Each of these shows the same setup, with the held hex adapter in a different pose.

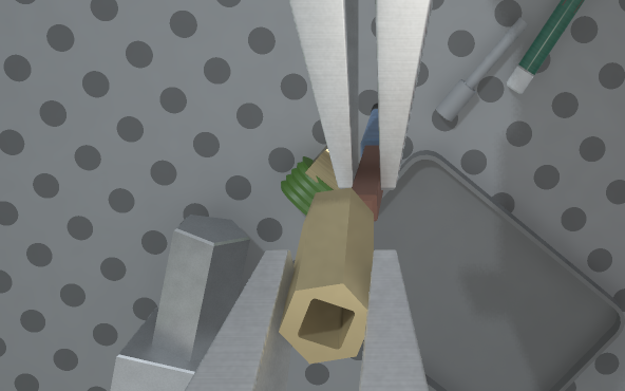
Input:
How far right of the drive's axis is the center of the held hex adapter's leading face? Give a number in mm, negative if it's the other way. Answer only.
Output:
-4.4
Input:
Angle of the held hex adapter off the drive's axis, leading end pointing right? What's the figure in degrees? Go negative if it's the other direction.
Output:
-4
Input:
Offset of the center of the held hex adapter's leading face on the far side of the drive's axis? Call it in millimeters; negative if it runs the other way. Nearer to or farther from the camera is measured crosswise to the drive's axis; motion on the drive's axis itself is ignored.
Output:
-5.2
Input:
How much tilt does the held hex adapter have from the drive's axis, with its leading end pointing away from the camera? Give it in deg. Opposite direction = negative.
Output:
+2
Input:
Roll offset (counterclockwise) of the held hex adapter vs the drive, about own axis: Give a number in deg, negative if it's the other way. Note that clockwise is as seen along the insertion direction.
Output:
-23
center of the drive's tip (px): (362, 209)
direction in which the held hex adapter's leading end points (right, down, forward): [-0.09, -0.28, 0.95]

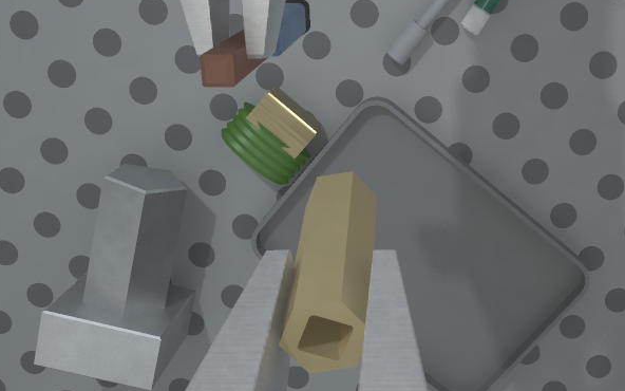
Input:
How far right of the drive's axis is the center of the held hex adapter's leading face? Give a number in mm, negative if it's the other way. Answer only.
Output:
+23.4
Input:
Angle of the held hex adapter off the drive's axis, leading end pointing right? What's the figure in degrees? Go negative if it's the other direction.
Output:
-3
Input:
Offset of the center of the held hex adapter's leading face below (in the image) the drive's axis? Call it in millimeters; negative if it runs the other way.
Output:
+24.8
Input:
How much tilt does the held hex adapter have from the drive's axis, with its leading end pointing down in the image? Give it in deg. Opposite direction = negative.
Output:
-8
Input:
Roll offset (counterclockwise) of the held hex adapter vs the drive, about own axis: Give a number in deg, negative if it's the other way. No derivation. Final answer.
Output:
-22
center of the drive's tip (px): (216, 71)
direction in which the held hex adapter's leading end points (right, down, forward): [-0.07, -0.42, 0.90]

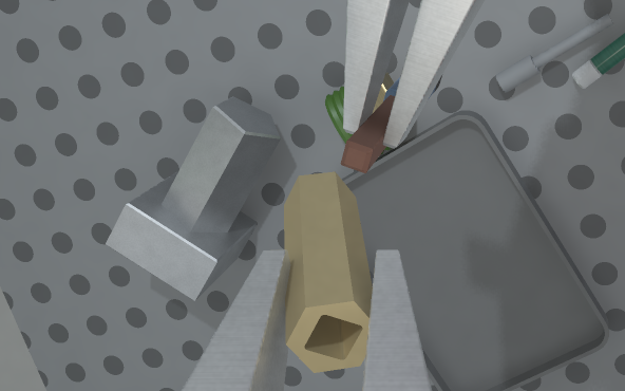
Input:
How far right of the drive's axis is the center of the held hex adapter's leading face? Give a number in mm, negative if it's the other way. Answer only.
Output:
+0.1
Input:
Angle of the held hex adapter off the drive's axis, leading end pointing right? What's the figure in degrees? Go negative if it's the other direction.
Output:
-21
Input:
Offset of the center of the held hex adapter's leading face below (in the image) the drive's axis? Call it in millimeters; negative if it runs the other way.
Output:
0.0
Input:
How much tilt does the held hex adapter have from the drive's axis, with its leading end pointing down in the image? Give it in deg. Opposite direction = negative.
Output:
-6
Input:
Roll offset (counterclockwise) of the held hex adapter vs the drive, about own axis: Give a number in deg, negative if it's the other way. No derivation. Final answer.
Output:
-12
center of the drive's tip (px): (355, 158)
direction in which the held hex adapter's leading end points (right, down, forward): [-0.19, -0.42, 0.89]

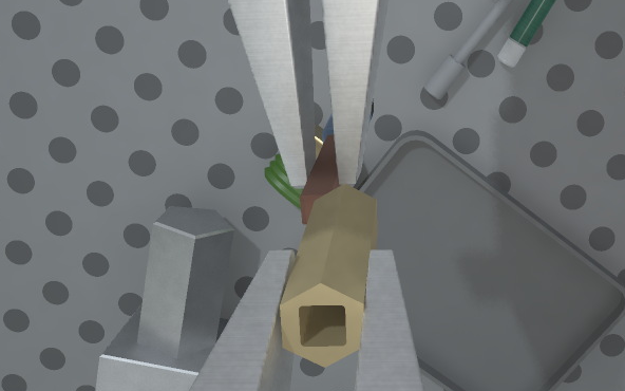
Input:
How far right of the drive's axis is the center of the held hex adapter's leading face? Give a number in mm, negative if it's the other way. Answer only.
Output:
+5.9
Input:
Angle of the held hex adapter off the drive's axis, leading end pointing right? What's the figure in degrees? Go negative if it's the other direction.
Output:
-1
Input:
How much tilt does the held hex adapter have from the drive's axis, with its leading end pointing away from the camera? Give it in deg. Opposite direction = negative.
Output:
+2
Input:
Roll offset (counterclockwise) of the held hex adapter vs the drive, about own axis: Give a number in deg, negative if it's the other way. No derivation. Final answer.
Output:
-2
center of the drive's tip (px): (316, 211)
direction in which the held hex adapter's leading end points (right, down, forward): [-0.04, -0.30, 0.95]
